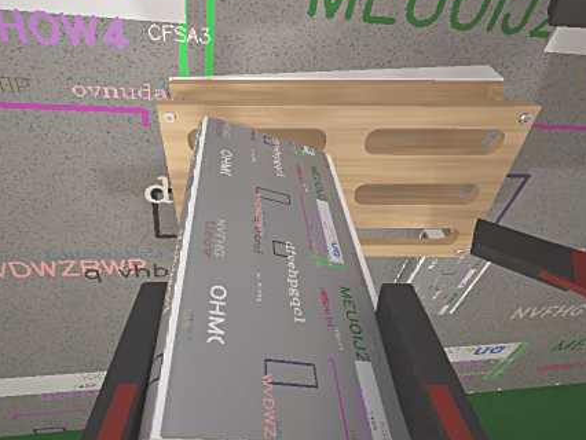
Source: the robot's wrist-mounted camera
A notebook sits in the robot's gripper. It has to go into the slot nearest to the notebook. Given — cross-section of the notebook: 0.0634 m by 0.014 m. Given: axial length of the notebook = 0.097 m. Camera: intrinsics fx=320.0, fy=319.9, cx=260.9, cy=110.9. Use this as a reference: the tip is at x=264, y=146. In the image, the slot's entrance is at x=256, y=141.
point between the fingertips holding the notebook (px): x=276, y=303
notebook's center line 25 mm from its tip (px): x=268, y=187
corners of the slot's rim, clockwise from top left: x=186, y=128, x=327, y=128, x=324, y=154, x=189, y=154
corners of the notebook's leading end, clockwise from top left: x=203, y=113, x=331, y=153, x=317, y=173, x=193, y=137
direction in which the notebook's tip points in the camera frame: [-0.05, -0.57, 0.82]
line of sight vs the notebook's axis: 41.3°
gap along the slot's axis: 3.0 mm
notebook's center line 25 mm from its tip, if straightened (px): x=265, y=184
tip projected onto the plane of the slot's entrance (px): x=264, y=142
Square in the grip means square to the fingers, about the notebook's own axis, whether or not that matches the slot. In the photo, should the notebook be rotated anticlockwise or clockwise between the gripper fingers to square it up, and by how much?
It should be rotated 23.5° anticlockwise between the fingers.
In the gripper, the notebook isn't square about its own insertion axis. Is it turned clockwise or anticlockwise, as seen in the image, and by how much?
clockwise, 23.5°
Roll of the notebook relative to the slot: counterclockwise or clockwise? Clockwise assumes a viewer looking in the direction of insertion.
clockwise
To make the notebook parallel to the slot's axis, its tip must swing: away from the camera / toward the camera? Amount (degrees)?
away, 4.5°
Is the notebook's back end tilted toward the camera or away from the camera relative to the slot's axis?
away
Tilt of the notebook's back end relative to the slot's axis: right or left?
right
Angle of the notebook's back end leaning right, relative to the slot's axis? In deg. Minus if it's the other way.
+2.9
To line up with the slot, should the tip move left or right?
left
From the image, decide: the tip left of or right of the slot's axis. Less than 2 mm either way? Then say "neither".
right
